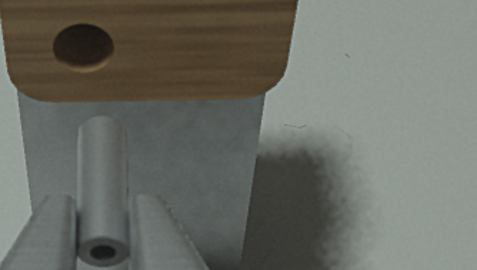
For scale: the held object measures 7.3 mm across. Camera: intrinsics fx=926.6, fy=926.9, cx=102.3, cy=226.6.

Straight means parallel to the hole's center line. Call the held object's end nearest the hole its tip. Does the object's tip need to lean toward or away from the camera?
It needs to lean away from the camera.
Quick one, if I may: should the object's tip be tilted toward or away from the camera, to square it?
Away
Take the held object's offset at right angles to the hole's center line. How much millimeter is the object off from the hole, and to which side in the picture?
3 mm to the right
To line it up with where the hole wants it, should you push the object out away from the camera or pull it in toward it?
Pull in
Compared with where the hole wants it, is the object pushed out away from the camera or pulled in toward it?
Pushed out
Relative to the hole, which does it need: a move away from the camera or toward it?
toward
